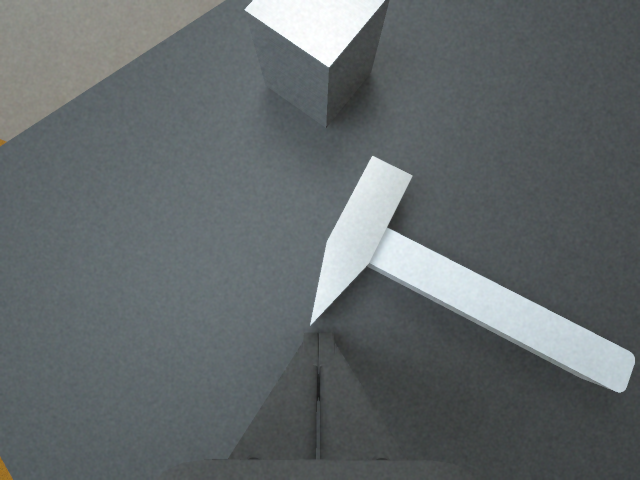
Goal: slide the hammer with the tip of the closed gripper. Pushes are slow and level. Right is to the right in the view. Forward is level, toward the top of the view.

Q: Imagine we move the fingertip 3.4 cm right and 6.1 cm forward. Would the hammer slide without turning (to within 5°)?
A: Yes
